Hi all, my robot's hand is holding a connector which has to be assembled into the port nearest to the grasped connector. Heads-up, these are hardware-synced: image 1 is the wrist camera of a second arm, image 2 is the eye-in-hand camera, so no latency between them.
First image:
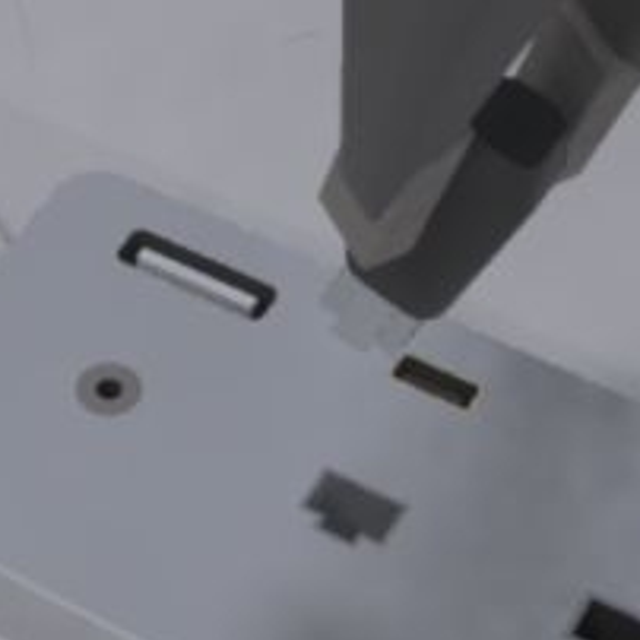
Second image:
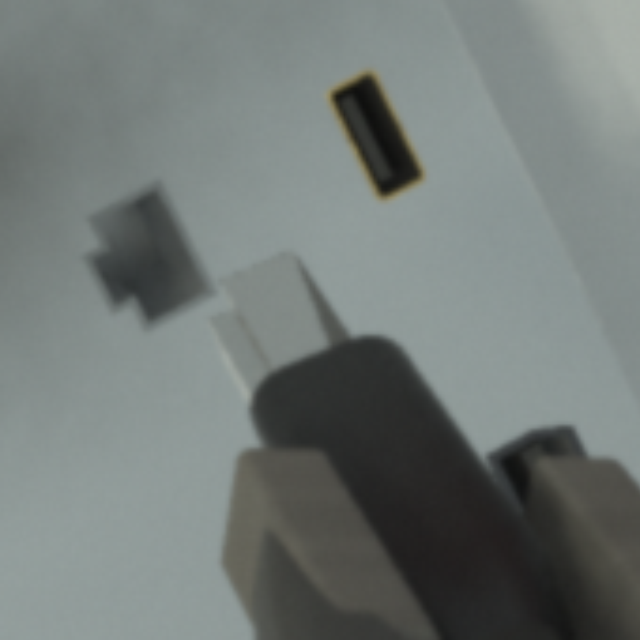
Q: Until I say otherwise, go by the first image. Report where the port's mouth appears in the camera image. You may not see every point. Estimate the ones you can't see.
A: (353, 506)

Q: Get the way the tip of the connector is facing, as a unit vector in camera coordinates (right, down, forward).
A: [-0.13, 0.25, 0.96]

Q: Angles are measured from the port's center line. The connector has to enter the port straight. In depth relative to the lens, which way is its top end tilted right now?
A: Toward the lens

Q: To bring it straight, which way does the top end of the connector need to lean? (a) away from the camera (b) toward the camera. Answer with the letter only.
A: a

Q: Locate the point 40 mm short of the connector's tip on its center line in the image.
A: (492, 153)

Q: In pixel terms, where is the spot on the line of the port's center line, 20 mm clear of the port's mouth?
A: (372, 422)

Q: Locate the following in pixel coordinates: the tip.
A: (368, 312)

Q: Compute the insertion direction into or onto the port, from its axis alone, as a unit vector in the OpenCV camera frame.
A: [0.04, 0.51, 0.86]

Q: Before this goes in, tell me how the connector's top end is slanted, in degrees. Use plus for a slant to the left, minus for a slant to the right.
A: -13°

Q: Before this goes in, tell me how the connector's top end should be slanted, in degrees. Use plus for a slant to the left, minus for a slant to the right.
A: +13°

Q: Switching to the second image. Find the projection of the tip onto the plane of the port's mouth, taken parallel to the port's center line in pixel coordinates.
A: (137, 225)

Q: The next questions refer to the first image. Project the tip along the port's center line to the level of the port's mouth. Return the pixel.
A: (331, 495)

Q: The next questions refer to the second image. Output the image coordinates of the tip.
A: (275, 315)

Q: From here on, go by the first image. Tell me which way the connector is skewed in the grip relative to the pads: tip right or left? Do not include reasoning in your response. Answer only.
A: Left

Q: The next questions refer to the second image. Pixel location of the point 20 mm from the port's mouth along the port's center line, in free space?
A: (216, 299)

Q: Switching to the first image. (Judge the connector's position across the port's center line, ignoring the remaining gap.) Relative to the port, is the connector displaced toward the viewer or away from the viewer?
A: Away from the viewer

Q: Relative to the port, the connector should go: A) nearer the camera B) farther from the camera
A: A

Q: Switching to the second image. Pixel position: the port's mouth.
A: (152, 256)

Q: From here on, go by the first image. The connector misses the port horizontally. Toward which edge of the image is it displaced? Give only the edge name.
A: left

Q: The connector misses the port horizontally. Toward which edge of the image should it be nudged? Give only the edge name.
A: right
